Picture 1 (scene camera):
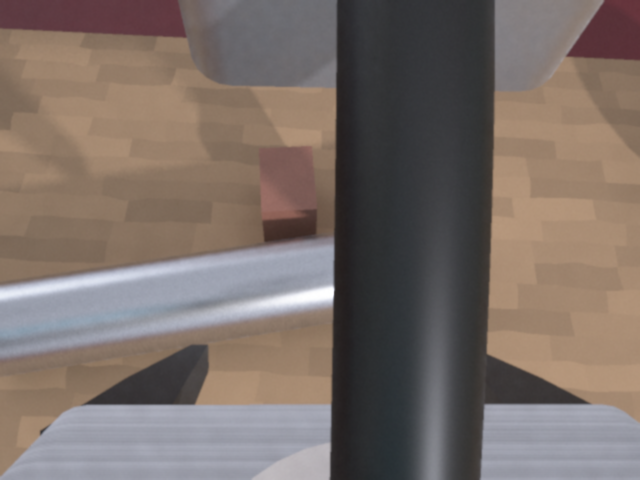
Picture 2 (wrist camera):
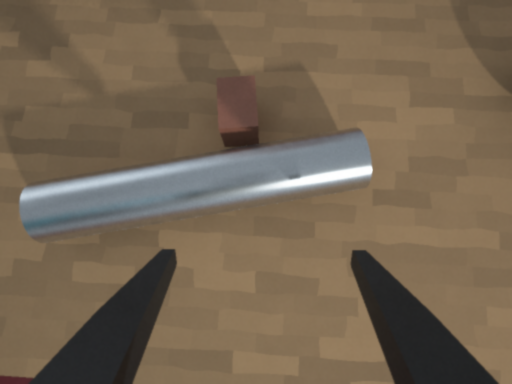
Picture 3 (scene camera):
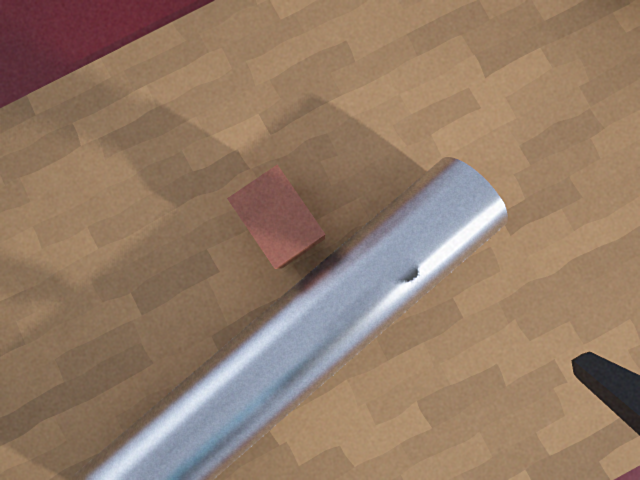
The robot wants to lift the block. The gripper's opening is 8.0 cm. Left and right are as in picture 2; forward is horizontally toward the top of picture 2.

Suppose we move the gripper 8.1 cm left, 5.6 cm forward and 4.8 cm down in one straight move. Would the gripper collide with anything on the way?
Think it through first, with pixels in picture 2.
Path of the gripper's tip: (263, 256) to (135, 166)
Height above the table: 6.2 cm to 1.4 cm
After 5.6 cm, a finger hits the solid steel rod at (108, 208).
Answer: Yes

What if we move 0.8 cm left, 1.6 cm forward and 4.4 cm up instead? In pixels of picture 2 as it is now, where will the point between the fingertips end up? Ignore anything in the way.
(240, 206)

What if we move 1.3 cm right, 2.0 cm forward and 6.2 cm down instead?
(283, 226)

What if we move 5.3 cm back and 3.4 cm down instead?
(263, 359)

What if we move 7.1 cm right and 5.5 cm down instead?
(379, 257)
